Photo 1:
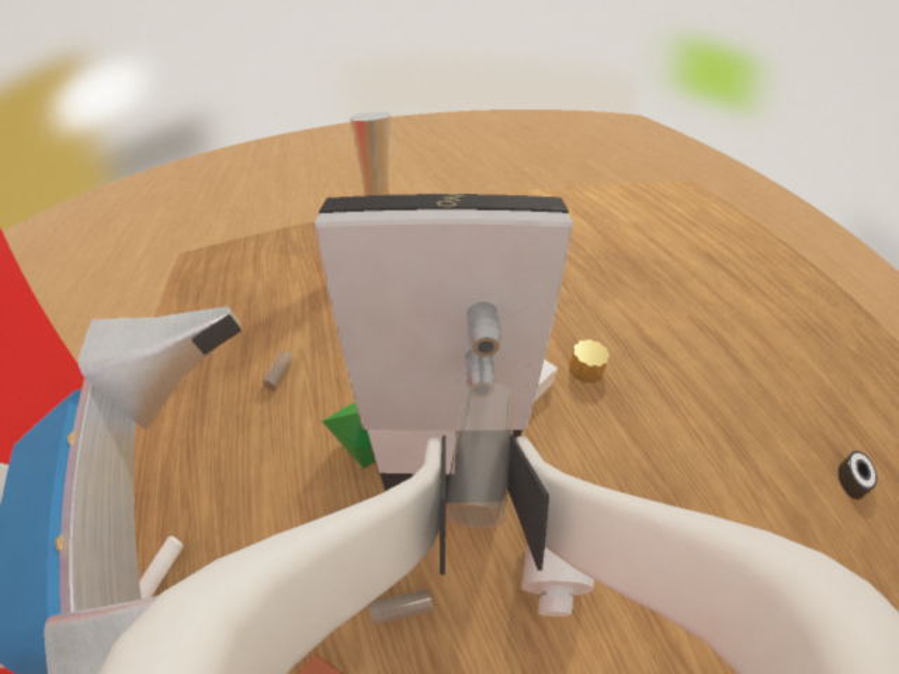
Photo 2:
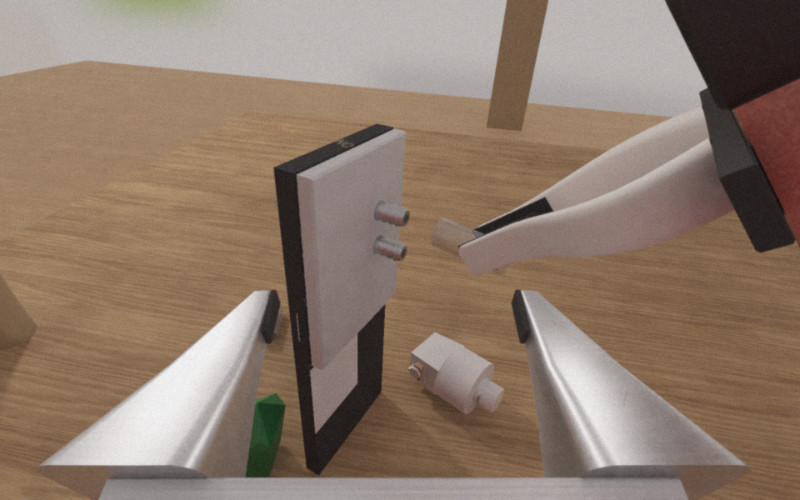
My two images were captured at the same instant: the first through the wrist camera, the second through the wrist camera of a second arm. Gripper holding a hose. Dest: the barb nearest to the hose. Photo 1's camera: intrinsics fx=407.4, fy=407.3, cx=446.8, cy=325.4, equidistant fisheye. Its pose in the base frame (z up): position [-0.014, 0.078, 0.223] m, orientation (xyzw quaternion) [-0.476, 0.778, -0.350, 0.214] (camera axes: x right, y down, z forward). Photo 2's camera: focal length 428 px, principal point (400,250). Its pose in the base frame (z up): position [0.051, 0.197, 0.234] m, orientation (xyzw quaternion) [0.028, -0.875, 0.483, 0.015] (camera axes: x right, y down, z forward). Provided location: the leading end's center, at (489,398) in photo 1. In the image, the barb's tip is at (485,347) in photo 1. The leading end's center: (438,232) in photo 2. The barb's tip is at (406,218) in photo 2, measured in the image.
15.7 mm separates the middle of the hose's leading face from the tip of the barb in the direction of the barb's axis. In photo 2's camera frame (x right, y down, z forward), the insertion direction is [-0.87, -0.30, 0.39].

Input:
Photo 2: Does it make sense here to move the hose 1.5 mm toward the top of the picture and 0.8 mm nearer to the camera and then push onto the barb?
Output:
No. Tilt the hose's rear end 4 degrees toward the top of the picture and 8 degrees further from the camera, pivoting on its leading end. Then make that move, and slide it straight on.
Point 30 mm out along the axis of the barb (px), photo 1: (494,444)
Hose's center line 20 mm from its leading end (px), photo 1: (480,470)
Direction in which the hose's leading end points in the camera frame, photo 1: [0.16, -0.65, 0.74]
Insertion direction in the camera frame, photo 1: [0.00, -0.66, 0.75]
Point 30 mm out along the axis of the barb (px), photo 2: (471,238)
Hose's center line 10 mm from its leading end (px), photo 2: (459,240)
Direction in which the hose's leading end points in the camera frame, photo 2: [-0.78, -0.36, 0.51]
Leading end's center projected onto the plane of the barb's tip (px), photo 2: (405,222)
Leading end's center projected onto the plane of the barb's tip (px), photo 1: (485,351)
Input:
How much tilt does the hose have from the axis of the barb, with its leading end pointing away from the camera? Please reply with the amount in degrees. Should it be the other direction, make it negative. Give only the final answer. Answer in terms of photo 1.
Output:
2
